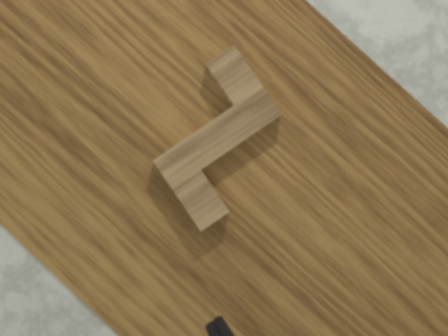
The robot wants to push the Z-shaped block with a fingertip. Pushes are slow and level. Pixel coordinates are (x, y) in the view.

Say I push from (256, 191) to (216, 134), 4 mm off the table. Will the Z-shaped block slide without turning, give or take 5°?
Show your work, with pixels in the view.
In the view, it goes mostly up.
The center of mass is at (217, 137).
The push's line passes through the center of mass.
Pushing up, through the center of mass, slides it with almost no turn.
Answer: Yes.
